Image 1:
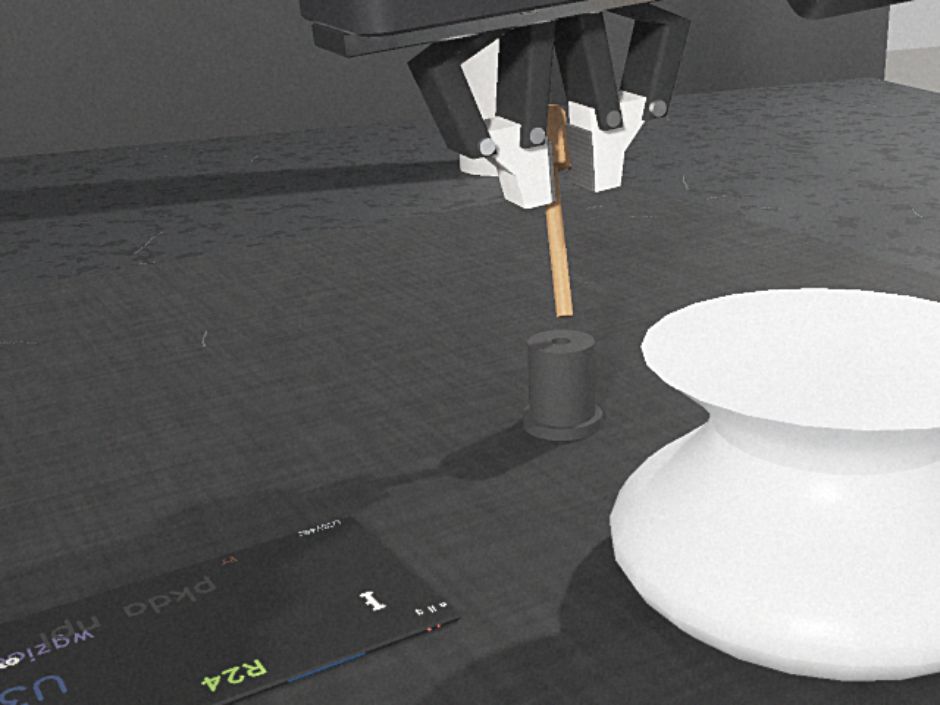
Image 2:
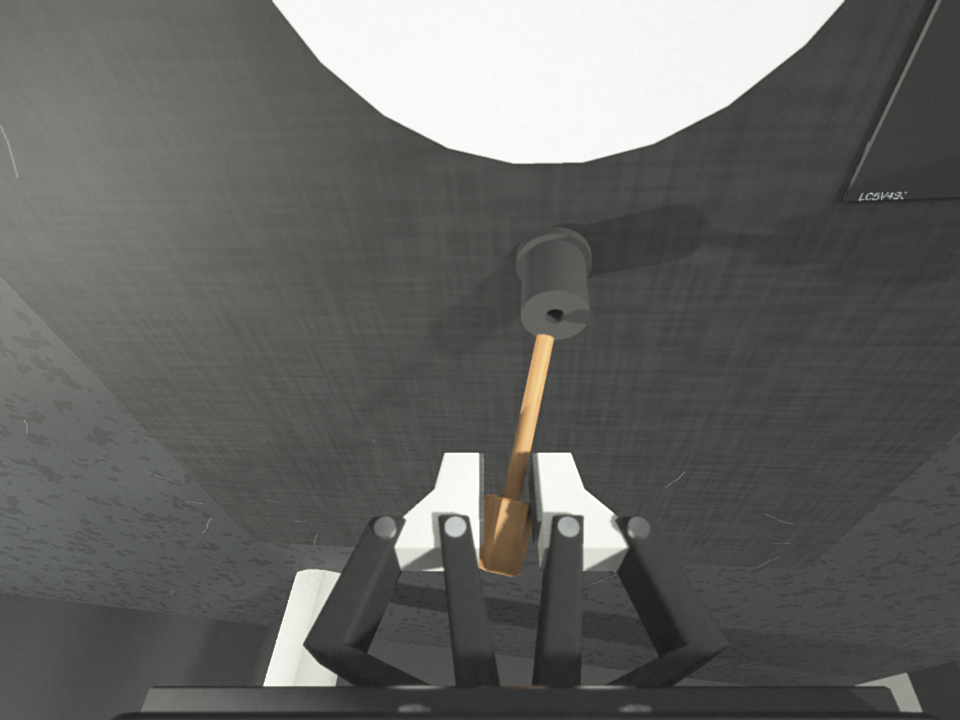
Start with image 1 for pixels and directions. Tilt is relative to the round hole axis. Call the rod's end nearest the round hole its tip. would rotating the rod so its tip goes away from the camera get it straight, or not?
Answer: yes
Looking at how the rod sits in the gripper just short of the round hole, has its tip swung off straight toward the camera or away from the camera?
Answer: Its tip has swung 29° toward the camera.
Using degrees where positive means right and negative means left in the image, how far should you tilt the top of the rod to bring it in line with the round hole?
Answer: 5°
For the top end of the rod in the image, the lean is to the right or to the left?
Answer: left
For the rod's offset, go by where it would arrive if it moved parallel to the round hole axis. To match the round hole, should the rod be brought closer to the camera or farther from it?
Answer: Closer
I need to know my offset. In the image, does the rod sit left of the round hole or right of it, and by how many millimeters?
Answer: Right of it, 1.2 mm
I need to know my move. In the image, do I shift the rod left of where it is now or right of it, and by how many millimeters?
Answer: Left of it, 1.2 mm
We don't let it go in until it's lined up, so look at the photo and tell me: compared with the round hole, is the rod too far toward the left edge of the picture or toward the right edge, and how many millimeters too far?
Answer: Toward the right edge, 1.2 mm
